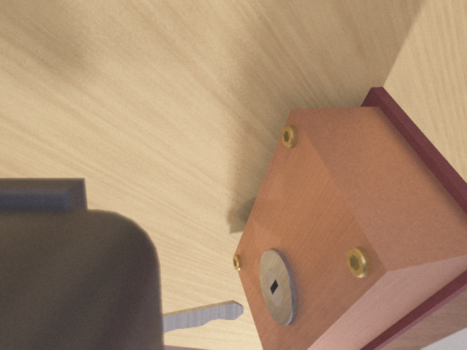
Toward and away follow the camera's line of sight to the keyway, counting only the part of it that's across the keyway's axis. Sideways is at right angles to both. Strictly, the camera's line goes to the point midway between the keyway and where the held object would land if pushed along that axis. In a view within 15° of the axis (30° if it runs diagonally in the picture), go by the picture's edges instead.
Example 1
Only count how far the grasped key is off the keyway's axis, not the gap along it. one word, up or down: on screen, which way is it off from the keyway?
down
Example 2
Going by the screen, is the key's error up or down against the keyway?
The error is down on the screen.
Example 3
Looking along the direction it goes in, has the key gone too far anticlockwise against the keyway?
Yes
